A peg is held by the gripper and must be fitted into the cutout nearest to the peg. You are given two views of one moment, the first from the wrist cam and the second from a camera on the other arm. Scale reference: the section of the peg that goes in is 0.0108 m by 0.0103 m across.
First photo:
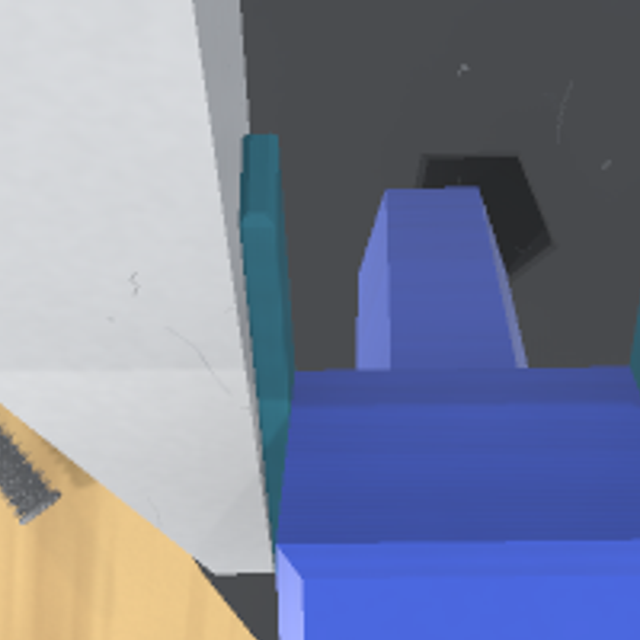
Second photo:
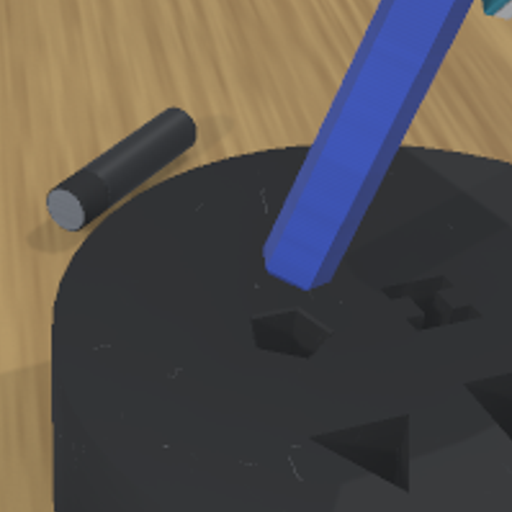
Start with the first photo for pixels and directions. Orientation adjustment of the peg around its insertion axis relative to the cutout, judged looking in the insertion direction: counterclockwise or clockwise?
counterclockwise
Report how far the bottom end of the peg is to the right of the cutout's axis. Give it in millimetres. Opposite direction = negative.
0
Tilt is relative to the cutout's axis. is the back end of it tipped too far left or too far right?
right
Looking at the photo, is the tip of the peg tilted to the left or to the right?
To the left.
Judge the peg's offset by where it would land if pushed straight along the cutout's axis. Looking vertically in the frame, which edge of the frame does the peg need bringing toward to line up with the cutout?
The bottom edge
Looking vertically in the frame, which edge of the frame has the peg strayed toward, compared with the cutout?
The top edge
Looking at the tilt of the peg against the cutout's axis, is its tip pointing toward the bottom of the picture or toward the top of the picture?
Down
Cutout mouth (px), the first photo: (476, 221)
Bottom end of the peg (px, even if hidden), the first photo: (431, 247)
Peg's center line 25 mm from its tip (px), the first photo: (444, 359)
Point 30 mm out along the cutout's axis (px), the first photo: (341, 358)
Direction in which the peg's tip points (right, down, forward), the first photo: [-0.01, -0.38, 0.93]
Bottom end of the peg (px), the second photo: (292, 272)
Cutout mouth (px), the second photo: (289, 331)
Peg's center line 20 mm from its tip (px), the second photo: (351, 151)
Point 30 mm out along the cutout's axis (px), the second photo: (314, 156)
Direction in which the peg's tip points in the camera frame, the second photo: [-0.33, 0.80, 0.50]
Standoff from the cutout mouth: 10 mm
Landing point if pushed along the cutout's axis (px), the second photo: (284, 327)
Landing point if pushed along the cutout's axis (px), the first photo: (472, 207)
